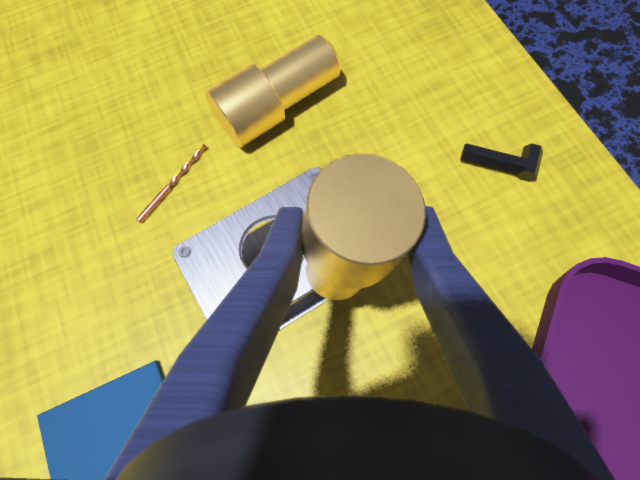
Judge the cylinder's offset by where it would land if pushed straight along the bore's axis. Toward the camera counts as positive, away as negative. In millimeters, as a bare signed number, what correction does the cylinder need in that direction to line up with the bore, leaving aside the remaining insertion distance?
-20.7

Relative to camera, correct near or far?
Far

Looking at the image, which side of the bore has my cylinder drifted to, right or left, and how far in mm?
Right, 22.1 mm

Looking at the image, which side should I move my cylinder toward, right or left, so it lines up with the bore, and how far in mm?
Left, 22.1 mm

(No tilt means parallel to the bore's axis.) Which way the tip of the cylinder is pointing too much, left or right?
It points too much to the left.

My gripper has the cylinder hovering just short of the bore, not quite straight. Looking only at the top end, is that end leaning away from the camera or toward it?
Toward the camera.

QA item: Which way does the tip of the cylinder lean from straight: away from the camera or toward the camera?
The tip leans 5° away from the camera.

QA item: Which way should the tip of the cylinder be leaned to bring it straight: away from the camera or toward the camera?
The tip should be leaned 5° toward the camera.
